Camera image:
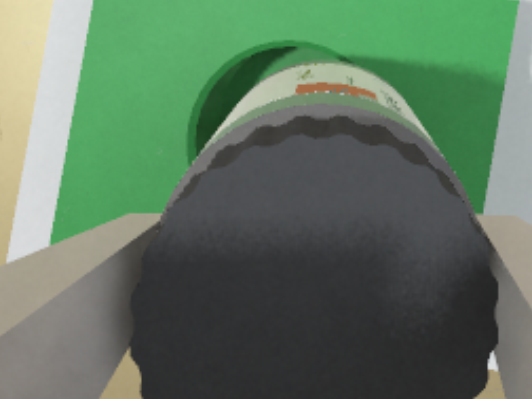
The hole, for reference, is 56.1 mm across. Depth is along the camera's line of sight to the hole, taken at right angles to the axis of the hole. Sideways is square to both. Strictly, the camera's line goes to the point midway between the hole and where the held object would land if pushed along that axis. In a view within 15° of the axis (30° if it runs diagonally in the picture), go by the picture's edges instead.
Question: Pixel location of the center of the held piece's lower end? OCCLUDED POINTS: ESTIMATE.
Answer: [322, 160]

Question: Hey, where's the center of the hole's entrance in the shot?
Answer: [289, 143]

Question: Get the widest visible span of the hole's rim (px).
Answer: 193

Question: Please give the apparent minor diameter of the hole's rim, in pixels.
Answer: 191

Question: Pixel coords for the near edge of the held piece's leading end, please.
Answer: [361, 74]

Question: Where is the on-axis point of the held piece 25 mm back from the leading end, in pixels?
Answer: [321, 193]

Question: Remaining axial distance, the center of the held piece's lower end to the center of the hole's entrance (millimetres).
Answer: 17 mm

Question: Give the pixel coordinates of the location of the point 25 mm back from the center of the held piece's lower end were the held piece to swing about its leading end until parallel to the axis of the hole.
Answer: [311, 193]

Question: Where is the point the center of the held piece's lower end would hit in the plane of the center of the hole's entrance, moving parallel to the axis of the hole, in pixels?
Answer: [328, 143]

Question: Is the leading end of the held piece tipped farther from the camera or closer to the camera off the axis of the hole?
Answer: farther

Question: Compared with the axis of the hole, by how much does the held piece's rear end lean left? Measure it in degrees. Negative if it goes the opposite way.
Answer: -5

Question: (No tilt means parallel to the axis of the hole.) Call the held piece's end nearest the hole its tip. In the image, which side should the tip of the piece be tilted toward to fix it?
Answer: Right

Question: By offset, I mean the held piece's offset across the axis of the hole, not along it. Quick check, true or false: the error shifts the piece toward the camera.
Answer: True
